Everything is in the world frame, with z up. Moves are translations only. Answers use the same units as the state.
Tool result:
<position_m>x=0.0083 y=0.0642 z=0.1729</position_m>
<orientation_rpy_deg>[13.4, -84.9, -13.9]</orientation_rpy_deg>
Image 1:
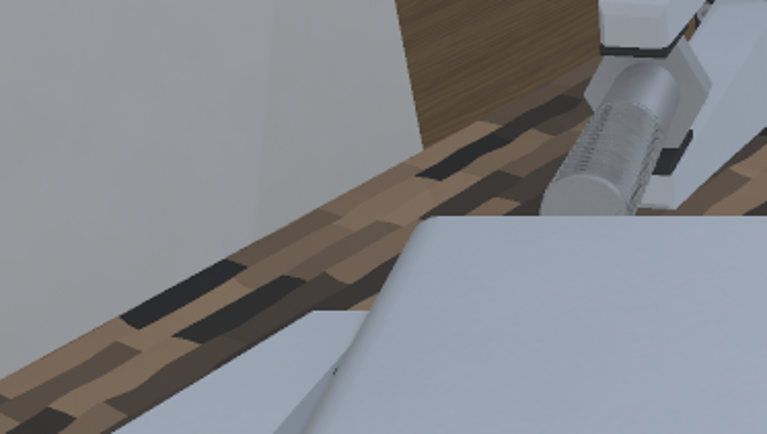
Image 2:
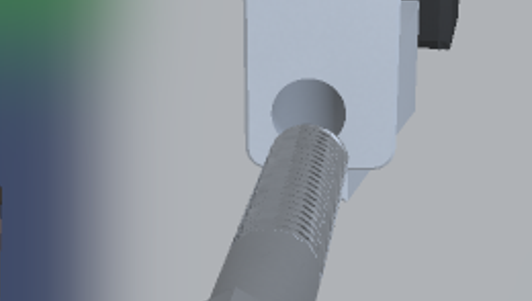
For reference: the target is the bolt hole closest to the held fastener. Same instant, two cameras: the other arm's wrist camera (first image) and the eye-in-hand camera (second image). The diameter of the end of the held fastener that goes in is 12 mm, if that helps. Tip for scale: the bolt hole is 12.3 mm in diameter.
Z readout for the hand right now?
0.1729 m
